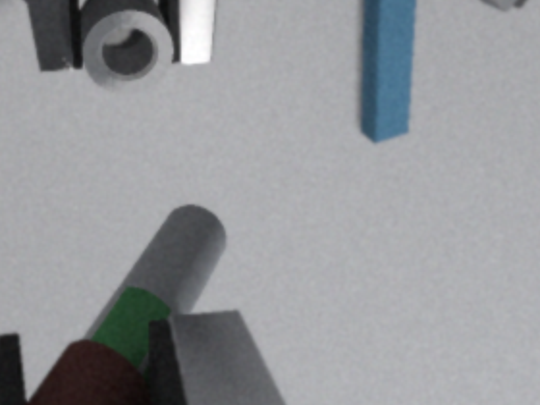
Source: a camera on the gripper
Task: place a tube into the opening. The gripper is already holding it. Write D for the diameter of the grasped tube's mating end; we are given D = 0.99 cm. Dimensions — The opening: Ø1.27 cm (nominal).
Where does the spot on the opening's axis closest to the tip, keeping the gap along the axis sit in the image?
(171, 217)

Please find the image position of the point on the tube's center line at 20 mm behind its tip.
(141, 321)

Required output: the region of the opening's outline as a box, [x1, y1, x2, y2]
[102, 29, 153, 76]

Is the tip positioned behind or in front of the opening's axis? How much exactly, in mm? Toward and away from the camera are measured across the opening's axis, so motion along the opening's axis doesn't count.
3.6 mm behind

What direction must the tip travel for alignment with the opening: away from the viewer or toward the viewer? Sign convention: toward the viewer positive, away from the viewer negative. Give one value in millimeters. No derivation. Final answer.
3.6

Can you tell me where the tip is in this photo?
(198, 229)

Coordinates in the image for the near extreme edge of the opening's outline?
(121, 30)

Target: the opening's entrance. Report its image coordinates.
(128, 53)

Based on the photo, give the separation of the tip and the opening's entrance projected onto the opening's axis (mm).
62.2

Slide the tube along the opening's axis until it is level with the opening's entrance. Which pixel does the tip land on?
(146, 62)
